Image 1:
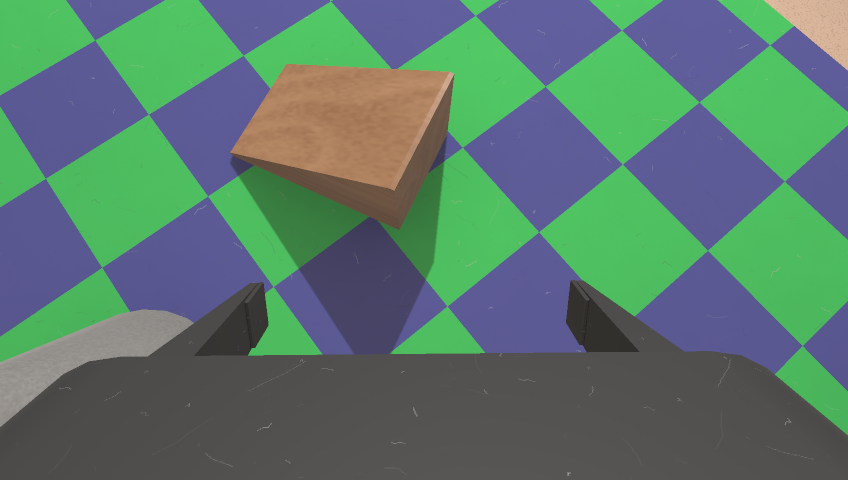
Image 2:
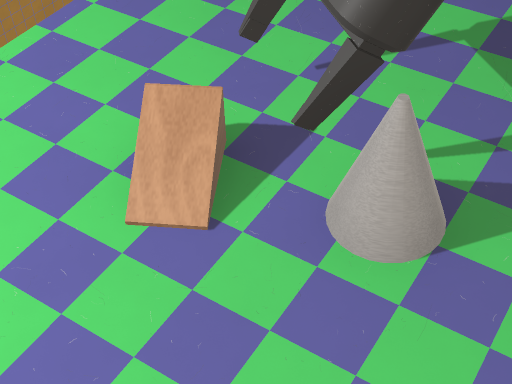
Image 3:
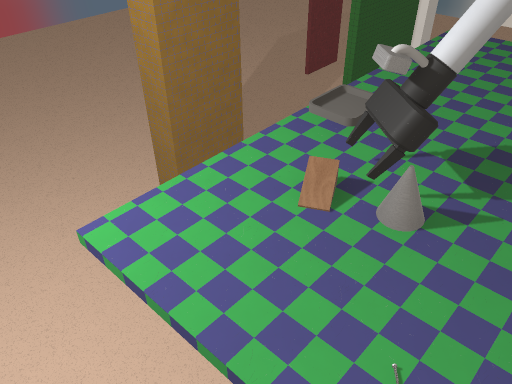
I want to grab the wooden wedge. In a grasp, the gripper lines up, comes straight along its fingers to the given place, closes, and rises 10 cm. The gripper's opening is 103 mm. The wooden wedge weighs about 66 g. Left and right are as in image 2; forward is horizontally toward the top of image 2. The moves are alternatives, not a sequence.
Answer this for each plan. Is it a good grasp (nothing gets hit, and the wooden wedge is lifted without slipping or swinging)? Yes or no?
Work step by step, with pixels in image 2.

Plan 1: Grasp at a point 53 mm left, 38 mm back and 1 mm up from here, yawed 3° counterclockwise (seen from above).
Open fingertips: (166, 71) and (217, 164)
Their height above the table: 38 mm
Way in: clear.
The fingers overlap it by 15 mm from their tips.
They meet a corner or a slope.
That's too steep for friction to hold.
Answer: No

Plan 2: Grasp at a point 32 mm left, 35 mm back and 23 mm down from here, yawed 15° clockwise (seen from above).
Open fingertips: (222, 91) and (228, 192)
Their height above the table: 15 mm
Way in: clear.
The fingers overlap it by 13 mm from their tips.
They meet a corner or a slope.
That's too steep for friction to hold.
Answer: No

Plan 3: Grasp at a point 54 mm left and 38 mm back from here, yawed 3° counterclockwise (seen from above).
Open fingertips: (166, 72) and (217, 165)
Their height above the table: 38 mm
Way in: clear.
The fingers overlap it by 16 mm from their tips.
They meet a corner or a slope.
That's too steep for friction to hold.
Answer: No

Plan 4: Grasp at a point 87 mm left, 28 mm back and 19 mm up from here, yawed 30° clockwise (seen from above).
Open fingertips: (109, 135) and (158, 38)
Their height above the table: 56 mm
Way in: clear.
Between the pads: nothing. They close 7 mm short of it.
Answer: No

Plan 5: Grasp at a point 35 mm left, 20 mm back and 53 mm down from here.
Open fingertips: (204, 115) and (247, 206)
Their height above the table: -16 mm
Way in: a finger hits the table at (228, 92).
Answer: No
